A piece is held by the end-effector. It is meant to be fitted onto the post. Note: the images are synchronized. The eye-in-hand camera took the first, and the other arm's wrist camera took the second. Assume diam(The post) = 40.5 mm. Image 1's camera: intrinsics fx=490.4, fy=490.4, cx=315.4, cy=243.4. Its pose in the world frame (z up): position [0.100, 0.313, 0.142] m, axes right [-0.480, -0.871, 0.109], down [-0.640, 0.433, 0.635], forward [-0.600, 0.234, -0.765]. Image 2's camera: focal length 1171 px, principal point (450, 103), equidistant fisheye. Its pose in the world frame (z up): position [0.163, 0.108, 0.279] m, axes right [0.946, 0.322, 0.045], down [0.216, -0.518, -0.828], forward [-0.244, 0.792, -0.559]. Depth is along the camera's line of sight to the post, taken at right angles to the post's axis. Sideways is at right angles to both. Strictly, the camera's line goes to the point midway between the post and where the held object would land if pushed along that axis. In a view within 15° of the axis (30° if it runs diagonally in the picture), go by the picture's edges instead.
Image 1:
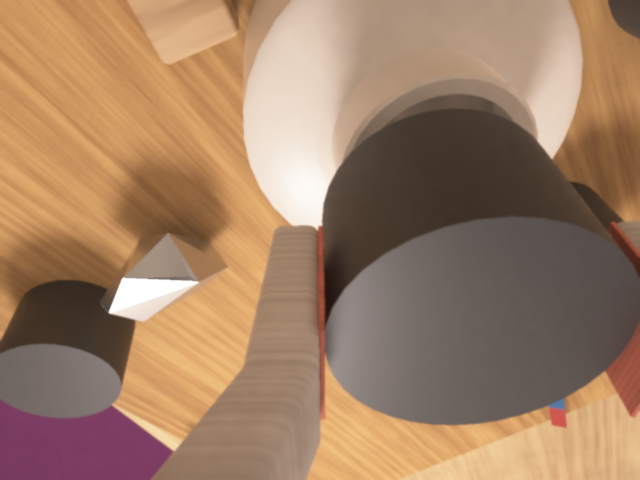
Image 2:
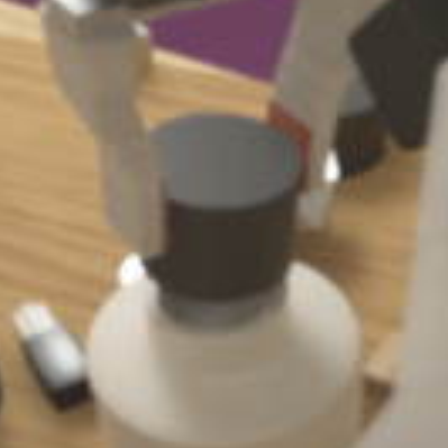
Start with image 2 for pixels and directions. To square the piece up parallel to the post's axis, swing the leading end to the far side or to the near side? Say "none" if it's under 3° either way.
none

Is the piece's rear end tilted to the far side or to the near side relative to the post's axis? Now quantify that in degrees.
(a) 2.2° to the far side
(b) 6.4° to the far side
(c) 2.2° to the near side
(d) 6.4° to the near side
a

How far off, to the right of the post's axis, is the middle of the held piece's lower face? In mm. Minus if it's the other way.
1.0

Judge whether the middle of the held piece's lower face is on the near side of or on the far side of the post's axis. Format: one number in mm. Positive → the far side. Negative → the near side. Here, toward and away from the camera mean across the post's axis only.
4.7

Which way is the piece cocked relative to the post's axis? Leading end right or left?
left
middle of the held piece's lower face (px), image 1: (435, 216)
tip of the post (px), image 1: (439, 173)
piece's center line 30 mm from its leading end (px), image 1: (476, 338)
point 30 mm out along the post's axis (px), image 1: (498, 275)
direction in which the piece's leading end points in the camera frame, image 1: [0.00, -0.63, 0.78]
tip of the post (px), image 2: (215, 288)
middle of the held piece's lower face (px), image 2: (215, 250)
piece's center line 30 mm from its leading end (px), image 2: (217, 159)
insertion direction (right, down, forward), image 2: [-0.04, 0.83, 0.56]
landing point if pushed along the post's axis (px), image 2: (218, 276)
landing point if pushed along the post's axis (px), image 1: (422, 189)
